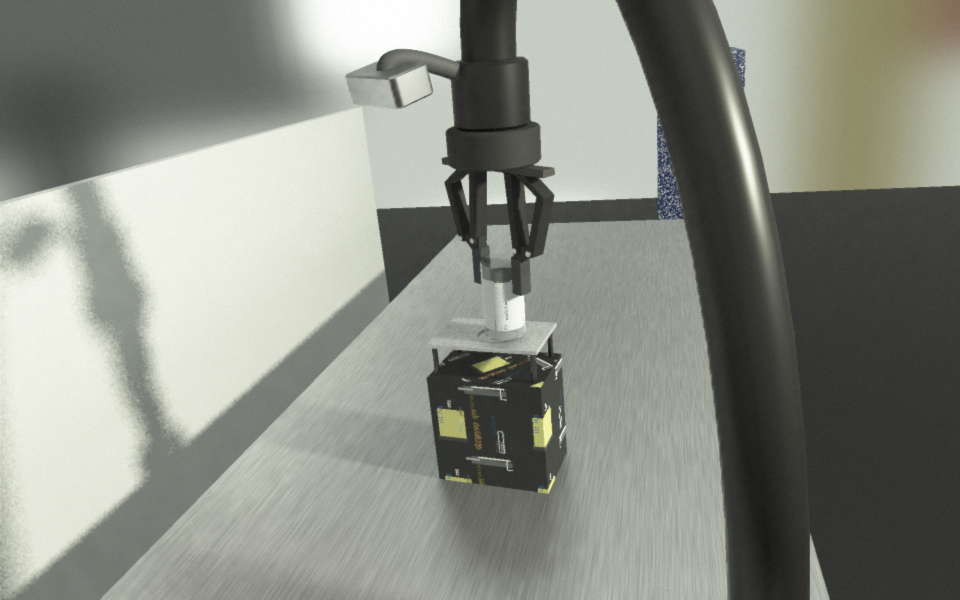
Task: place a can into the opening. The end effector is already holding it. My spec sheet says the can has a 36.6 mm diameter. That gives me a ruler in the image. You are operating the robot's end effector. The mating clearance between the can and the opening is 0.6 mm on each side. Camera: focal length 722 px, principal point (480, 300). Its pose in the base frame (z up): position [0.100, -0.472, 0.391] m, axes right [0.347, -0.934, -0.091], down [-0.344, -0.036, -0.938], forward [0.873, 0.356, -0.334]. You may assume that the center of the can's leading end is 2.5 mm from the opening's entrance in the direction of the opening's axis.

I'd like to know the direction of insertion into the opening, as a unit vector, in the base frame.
[0.00, 0.00, -1.00]
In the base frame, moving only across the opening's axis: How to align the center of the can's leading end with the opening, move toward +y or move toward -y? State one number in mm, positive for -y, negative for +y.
-8.6
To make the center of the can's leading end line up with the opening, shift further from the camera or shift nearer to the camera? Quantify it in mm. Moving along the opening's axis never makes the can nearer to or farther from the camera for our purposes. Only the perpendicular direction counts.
Can't tell exactly from this view: probably between 2.0 mm nearer and 9.0 mm further. I'd look again from closer, or from another side.
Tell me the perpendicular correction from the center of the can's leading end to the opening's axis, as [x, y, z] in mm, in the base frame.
[4.1, 8.6, 0.0]
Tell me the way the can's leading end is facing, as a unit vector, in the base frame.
[0.02, 0.04, -1.00]
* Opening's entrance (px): (498, 333)
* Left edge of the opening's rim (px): (477, 335)
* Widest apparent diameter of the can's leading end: 36 px
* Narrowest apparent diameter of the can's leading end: 15 px
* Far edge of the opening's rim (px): (497, 326)
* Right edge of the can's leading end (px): (523, 332)
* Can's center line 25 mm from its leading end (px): (503, 307)
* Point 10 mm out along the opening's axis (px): (497, 323)
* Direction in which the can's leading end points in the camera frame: [0.07, 0.93, 0.36]
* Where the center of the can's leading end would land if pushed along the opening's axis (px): (505, 336)
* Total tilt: 2°
